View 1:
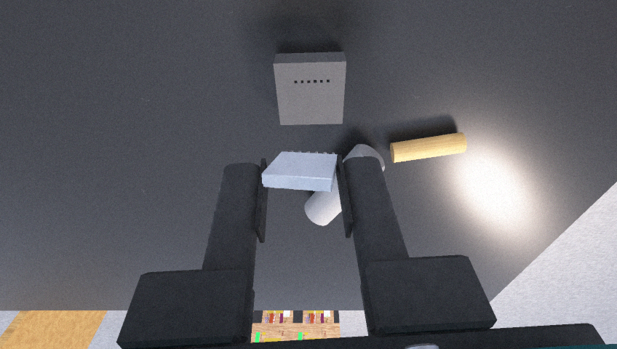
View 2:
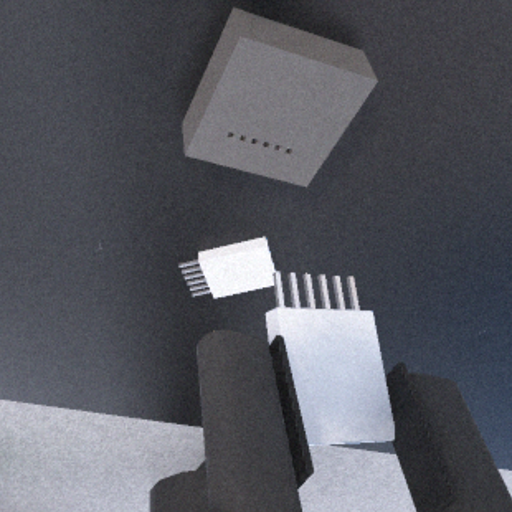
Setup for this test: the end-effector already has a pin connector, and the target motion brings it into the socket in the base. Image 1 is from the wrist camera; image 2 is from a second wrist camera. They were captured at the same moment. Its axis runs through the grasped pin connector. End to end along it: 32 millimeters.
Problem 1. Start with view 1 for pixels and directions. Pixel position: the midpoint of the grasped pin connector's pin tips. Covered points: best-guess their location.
(312, 152)
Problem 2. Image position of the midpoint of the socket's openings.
(311, 81)
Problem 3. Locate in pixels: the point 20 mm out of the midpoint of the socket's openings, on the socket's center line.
(311, 98)
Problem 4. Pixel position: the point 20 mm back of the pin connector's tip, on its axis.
(303, 169)
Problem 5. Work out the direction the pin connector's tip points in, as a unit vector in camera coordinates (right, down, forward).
[0.17, -0.36, 0.92]
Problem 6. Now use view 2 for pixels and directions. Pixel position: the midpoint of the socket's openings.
(260, 143)
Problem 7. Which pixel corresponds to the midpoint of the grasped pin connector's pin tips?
(314, 275)
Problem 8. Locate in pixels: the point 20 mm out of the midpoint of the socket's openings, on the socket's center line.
(271, 193)
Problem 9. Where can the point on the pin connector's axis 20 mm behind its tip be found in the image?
(329, 375)
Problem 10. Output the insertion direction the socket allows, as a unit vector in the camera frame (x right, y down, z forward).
[-0.04, -0.71, 0.70]
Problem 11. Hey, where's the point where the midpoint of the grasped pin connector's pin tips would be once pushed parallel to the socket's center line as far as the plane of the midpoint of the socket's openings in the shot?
(273, 121)
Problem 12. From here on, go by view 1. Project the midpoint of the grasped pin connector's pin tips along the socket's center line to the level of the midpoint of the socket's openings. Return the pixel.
(311, 94)
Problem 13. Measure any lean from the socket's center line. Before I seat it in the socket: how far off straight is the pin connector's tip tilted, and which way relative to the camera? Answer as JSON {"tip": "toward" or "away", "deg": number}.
{"tip": "away", "deg": 21}
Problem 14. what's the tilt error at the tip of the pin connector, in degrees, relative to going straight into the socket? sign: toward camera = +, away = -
-21°
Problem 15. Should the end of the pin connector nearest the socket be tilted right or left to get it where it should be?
left
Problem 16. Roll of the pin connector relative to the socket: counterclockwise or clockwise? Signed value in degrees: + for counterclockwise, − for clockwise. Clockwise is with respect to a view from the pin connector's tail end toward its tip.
0
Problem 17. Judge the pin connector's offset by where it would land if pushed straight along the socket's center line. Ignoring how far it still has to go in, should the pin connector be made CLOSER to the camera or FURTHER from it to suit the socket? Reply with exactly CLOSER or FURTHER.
CLOSER
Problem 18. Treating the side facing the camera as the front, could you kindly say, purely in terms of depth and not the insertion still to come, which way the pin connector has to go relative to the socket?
Toward the front
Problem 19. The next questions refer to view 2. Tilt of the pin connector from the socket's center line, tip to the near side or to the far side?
near side
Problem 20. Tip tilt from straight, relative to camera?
22° toward the camera.
